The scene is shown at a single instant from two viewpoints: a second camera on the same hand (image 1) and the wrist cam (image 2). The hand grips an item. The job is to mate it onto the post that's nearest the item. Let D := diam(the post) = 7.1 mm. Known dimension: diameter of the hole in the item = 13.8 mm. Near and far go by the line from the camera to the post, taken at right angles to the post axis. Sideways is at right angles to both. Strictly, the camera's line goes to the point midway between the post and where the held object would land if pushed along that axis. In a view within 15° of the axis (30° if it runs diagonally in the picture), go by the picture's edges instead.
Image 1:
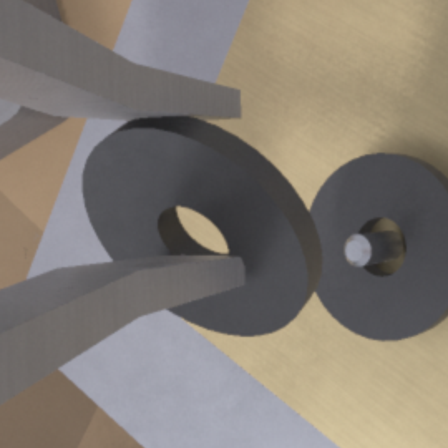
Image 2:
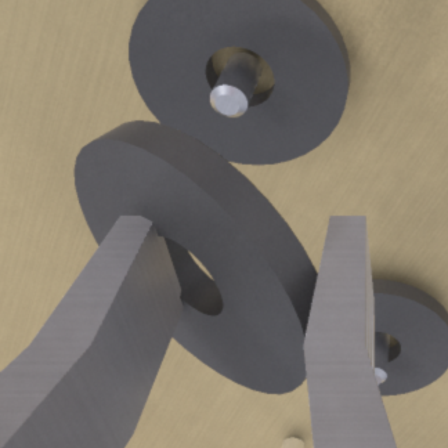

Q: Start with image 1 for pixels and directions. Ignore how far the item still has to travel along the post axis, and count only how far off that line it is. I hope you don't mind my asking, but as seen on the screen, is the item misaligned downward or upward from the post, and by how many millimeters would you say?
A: Upward, 9 mm
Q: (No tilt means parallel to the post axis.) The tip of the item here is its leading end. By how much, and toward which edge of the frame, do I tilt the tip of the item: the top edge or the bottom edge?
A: 32° toward the bottom edge
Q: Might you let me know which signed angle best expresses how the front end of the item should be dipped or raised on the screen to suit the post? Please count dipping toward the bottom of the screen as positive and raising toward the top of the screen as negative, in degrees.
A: +32°
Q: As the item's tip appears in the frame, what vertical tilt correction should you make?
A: Tip tilted down
